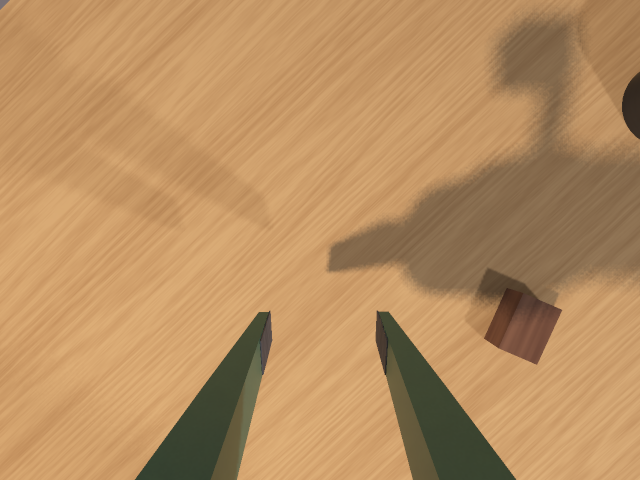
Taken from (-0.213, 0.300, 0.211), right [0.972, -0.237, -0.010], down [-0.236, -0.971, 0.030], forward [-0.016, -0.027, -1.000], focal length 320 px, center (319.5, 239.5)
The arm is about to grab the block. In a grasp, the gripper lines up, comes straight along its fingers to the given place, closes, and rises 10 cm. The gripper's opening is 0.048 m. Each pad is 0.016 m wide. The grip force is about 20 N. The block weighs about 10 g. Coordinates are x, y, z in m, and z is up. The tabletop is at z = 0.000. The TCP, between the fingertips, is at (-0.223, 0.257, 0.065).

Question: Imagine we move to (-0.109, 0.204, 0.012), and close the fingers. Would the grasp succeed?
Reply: Yes
